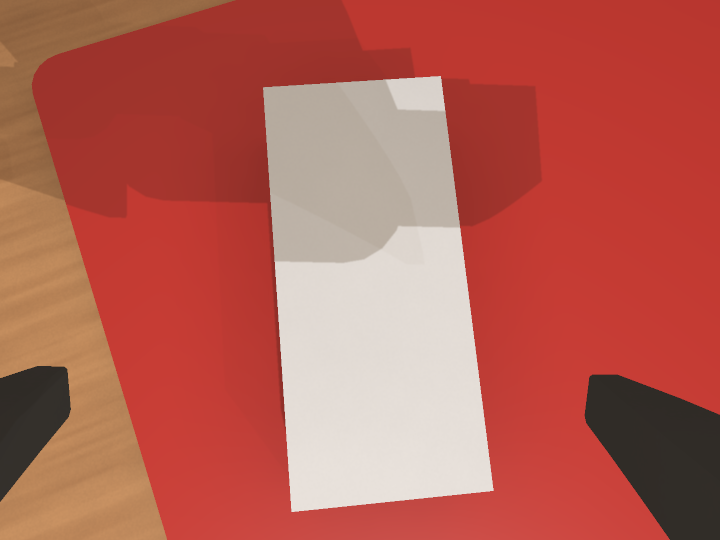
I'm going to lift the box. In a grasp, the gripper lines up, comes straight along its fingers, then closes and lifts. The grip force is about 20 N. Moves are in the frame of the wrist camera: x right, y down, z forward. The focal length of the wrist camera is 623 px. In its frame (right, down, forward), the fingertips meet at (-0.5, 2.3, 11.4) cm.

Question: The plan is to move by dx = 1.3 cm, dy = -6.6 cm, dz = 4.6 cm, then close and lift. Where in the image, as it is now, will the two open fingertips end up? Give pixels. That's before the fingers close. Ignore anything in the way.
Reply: (203, 95) and (570, 107)

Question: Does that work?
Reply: No.
